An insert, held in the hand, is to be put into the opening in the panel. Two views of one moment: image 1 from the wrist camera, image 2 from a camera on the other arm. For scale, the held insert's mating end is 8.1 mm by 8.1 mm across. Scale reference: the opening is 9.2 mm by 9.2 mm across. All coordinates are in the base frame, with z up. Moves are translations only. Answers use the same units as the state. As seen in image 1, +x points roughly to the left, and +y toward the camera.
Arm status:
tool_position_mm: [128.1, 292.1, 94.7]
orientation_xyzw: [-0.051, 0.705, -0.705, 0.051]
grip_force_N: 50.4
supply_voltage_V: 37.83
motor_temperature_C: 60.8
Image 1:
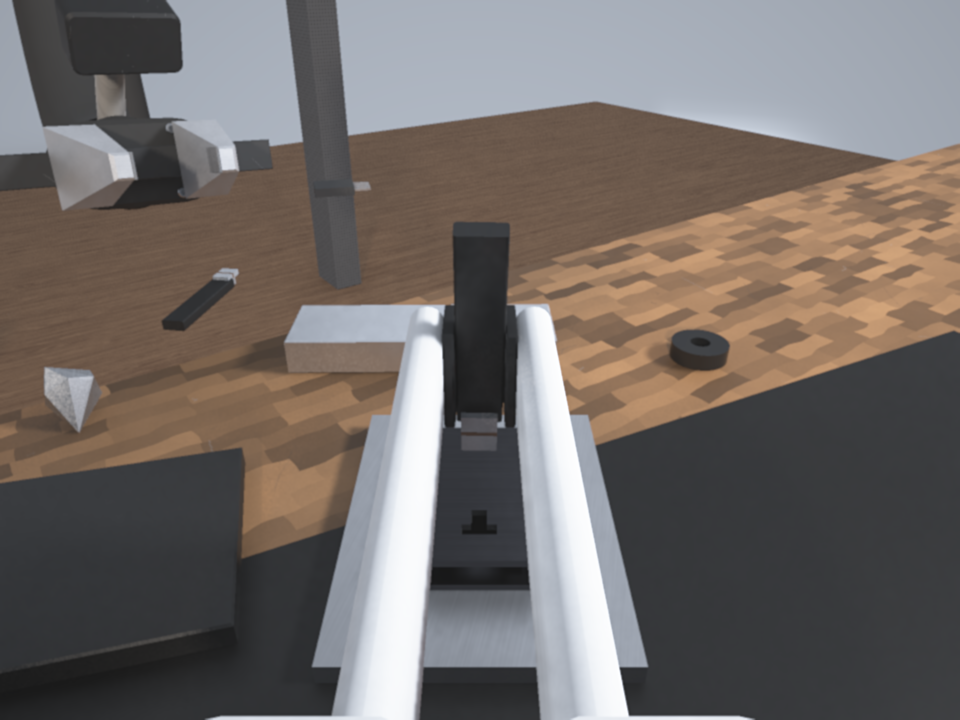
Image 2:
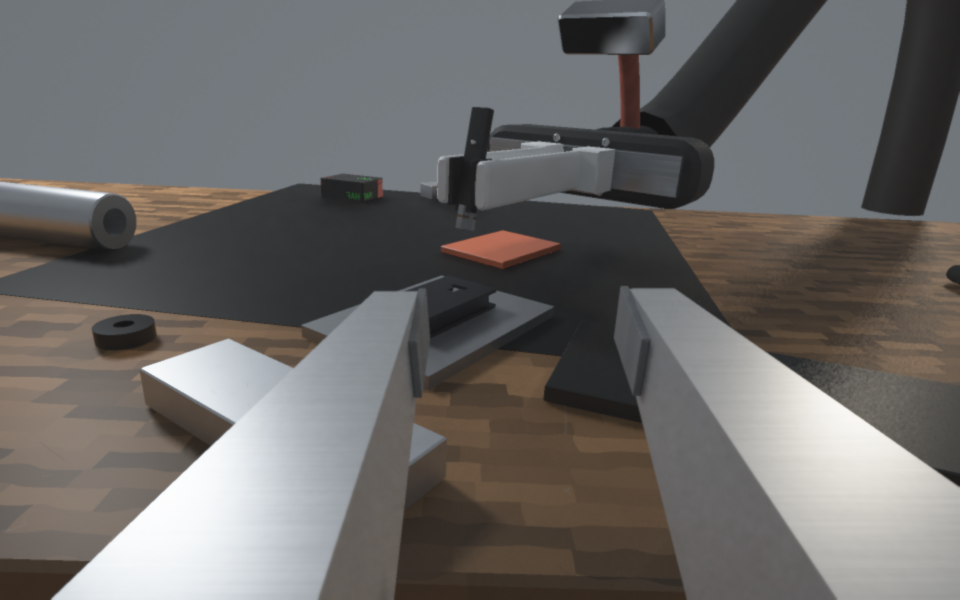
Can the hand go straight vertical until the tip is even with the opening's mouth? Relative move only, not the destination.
[0.0, 0.0, -29.7]
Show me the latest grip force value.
50.4 N
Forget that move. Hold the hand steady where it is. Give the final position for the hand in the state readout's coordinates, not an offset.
[128.1, 292.1, 94.7]
